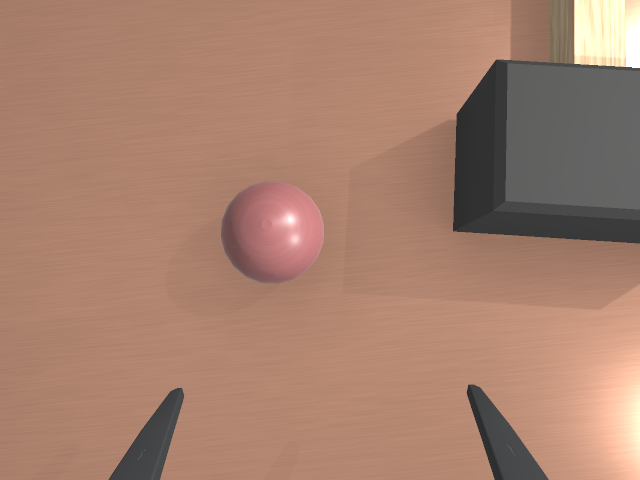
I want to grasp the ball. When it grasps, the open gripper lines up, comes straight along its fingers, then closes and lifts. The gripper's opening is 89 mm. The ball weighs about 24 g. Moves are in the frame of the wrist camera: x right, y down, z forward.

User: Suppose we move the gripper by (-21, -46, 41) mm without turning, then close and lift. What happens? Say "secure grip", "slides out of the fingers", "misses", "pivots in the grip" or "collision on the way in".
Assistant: secure grip

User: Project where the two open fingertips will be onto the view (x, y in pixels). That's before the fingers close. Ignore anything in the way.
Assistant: (160, 243) and (381, 240)

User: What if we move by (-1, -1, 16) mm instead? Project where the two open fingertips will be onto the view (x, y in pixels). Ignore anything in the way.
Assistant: (192, 374) and (448, 371)

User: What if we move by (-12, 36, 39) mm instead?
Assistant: (183, 449) and (406, 446)

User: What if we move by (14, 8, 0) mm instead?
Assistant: (226, 417) and (511, 413)

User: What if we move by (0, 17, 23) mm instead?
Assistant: (202, 416) and (446, 413)

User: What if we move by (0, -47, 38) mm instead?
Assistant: (212, 242) and (436, 239)

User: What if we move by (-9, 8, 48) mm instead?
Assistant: (196, 374) and (409, 371)
